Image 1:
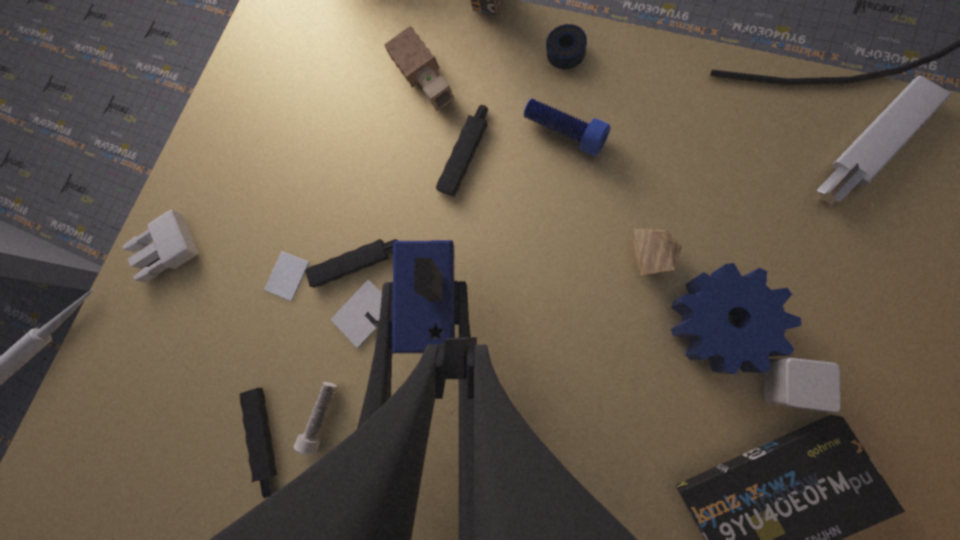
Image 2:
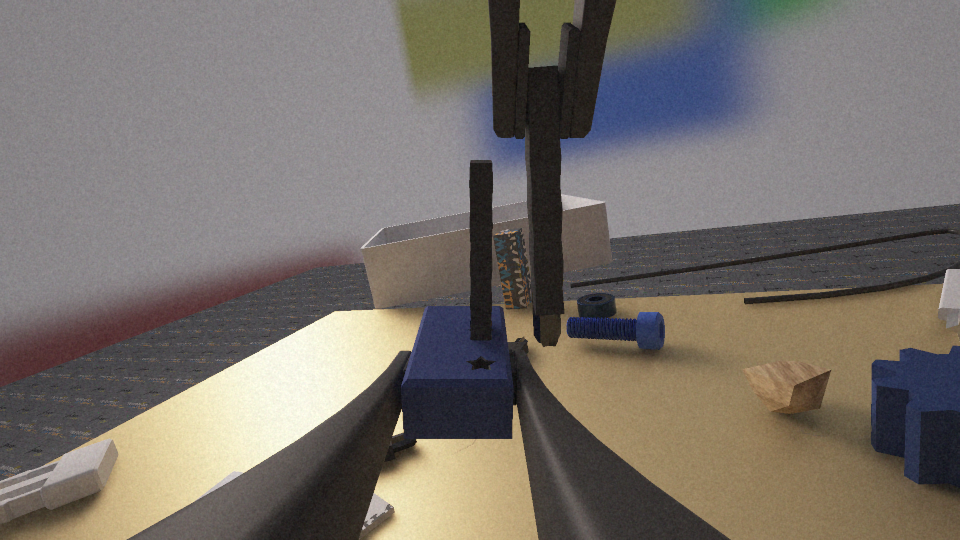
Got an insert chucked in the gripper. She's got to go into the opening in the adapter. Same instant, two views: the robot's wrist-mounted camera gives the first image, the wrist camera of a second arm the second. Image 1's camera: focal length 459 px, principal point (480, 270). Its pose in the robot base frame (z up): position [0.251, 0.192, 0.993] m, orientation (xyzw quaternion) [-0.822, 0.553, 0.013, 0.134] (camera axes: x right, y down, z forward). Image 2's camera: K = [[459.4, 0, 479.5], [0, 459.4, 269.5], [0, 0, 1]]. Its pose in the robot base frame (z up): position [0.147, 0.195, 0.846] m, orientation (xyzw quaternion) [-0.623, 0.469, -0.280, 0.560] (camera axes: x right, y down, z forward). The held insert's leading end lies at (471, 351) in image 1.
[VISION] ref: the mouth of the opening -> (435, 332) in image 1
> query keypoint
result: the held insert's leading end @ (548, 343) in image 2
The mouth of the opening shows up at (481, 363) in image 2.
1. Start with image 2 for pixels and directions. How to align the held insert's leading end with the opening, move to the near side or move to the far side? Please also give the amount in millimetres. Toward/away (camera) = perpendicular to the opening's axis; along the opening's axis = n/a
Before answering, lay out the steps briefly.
Tip at (548, 343), opening at (481, 363)
Gap along the axis ≈ 9.8 mm
Pushed straight in, it lands at (546, 380)
Its miss has a component of 14.2 px to the near side
Scale that way ≈ 2.04 px/mm
Offset = 14.2 / 2.04 = 7.0 mm
=> Far side, 7.0 mm

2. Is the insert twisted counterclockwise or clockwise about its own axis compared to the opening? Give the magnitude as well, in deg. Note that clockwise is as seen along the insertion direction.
Clockwise, 1 degree

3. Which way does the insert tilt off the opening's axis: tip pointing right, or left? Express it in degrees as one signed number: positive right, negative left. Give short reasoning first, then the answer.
Tip at (548, 343)
50 mm back along its center line: (540, 117)
If it were straight, that would be at (559, 117)
The difference has a component of 18.2 px left
At about 5.01 px/mm, that's 18.2 / 5.01 = 3.6 mm
Its rear end leans asin(3.6 / 50) = 4° that way, so its tip points right
=> 4

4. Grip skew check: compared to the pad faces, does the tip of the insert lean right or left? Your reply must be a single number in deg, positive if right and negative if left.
4
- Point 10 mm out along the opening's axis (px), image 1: (433, 332)
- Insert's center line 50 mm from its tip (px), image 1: (457, 357)
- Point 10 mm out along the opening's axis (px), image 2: (481, 327)
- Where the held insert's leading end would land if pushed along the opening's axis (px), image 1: (471, 350)

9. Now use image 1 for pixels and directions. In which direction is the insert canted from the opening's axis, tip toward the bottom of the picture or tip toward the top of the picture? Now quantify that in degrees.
0 degrees
